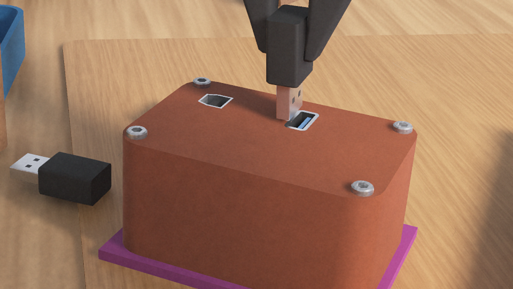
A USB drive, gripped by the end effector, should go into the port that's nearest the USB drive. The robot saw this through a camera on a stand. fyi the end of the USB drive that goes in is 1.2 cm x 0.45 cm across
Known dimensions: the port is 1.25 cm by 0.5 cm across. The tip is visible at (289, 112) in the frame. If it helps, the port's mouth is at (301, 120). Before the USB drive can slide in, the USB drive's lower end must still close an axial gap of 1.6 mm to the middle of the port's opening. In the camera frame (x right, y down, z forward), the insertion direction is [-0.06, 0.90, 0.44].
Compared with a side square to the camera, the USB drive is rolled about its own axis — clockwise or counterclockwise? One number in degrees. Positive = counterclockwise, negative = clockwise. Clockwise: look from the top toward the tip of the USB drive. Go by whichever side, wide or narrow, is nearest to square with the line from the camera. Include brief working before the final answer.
Across its tip, its midline runs from (282, 110) to (296, 113)
Square to the camera, that would run from (282, 112) to (296, 112)
So it's rolled about 20° clockwise
Answer: -20
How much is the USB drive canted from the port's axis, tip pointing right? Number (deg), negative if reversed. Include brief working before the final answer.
Tip at (289, 112)
30 mm back along its center line: (290, 22)
If it were straight, that would be at (297, 20)
The difference has a component of 6.9 px left
At about 3.34 px/mm, that's 6.9 / 3.34 = 2.1 mm
Its top leans asin(2.1 / 30) = 4° that way, so its tip points right
Answer: +4
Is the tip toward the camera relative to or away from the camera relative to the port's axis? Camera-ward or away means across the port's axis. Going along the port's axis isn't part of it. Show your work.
Tip at (289, 112), port at (301, 120)
Gap along the axis ≈ 1.6 mm
Pushed straight in, it lands at (289, 116)
Its miss has a component of 2.3 px away from the camera
Scale that way ≈ 1.31 px/mm
Offset = 2.3 / 1.31 = 1.8 mm
Answer: away
